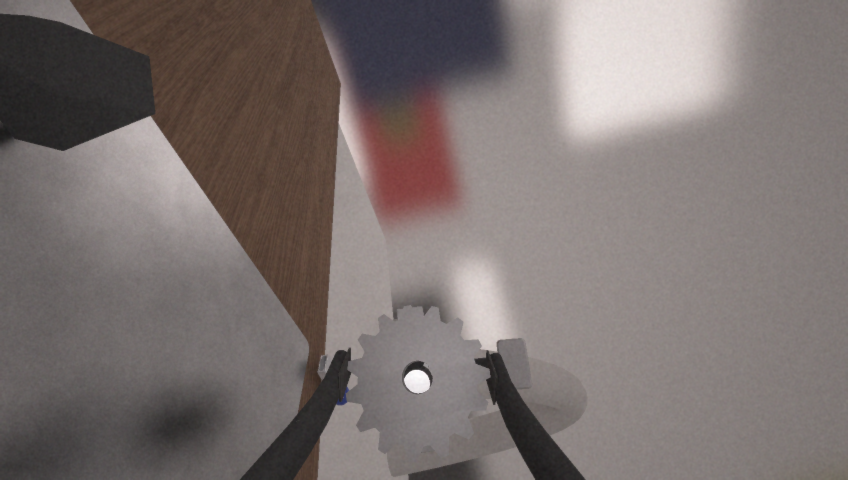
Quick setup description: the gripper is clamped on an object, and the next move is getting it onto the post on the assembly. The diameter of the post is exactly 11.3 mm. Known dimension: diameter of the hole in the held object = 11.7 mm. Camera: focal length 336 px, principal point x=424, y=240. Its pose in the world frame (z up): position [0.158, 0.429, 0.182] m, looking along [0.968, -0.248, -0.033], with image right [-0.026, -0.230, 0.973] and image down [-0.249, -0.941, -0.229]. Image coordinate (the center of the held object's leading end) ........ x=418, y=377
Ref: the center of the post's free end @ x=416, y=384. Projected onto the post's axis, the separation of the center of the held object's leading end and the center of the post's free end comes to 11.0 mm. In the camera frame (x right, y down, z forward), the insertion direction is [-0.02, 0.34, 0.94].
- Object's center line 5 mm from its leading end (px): x=417, y=377
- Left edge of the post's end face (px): x=403, y=384
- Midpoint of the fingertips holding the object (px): x=418, y=361
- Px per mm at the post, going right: 2.3
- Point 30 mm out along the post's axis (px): x=416, y=389
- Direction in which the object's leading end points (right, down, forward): [0.05, 0.37, 0.93]
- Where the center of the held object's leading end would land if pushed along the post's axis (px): x=418, y=376
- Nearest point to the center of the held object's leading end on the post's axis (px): x=416, y=385
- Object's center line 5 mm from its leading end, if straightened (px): x=418, y=377
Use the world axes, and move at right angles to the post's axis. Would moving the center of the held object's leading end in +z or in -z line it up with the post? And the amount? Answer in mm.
-z, 1 mm
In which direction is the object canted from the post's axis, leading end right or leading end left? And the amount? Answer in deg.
Right, 4°
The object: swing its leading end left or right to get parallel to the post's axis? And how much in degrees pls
Left, 4°
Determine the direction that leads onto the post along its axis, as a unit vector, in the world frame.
[0.82, -0.55, -0.12]
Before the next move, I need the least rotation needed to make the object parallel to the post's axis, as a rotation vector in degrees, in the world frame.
[2, 2, 3]
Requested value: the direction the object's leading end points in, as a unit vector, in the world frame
[0.80, -0.59, -0.07]
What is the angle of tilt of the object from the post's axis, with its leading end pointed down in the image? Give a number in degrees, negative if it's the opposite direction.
2
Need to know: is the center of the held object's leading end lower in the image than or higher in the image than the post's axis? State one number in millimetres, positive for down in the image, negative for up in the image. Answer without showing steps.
-3
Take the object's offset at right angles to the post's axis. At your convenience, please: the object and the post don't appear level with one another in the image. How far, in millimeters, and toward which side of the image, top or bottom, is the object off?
Toward the top, 3 mm
